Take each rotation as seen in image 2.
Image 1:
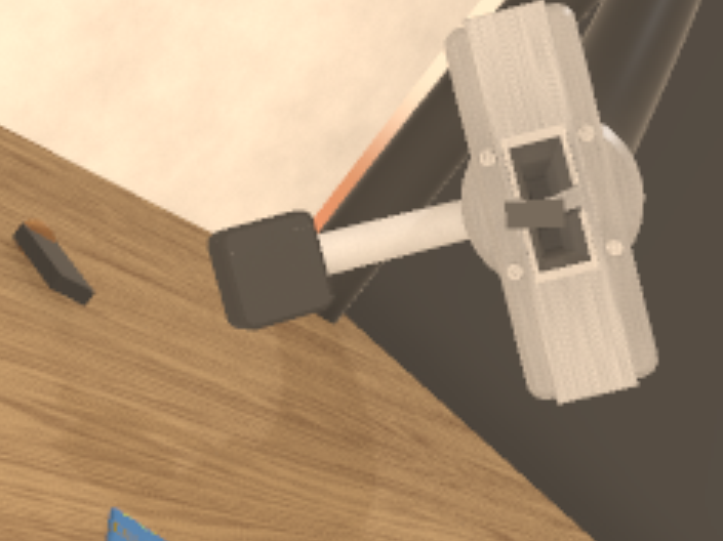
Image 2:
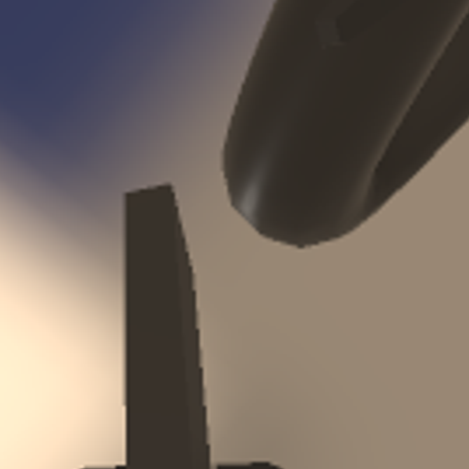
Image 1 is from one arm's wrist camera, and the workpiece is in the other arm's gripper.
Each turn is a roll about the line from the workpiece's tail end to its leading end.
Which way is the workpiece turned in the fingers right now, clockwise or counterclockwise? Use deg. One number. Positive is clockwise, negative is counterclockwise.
-11
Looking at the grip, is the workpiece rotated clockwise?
no
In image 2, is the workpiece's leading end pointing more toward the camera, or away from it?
away
